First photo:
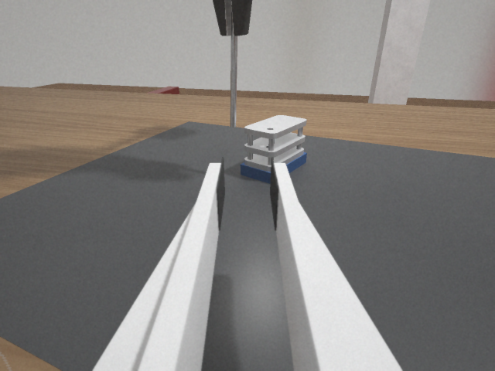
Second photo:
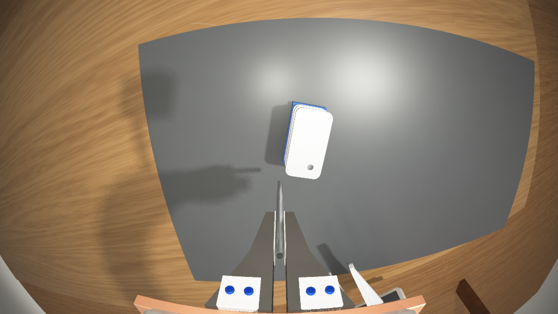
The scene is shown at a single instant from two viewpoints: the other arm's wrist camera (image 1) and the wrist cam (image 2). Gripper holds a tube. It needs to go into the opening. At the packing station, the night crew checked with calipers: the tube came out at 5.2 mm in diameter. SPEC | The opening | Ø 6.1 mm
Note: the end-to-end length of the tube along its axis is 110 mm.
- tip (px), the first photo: (233, 126)
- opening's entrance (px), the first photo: (270, 129)
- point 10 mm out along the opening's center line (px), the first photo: (270, 117)
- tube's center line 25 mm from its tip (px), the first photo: (233, 96)
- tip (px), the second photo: (279, 183)
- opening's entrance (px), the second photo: (310, 167)
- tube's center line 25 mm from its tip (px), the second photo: (279, 193)
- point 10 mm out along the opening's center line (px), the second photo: (311, 171)
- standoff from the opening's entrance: 1.9 mm
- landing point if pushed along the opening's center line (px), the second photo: (279, 182)
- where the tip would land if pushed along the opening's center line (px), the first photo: (233, 128)

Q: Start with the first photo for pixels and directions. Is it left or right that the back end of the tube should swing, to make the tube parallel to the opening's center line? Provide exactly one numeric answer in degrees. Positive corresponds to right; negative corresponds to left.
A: -1

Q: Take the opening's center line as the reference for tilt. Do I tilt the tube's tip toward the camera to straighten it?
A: No.

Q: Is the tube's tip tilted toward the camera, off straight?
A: Yes.

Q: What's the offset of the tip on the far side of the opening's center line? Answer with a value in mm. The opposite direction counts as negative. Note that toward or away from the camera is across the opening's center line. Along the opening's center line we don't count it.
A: -1.0
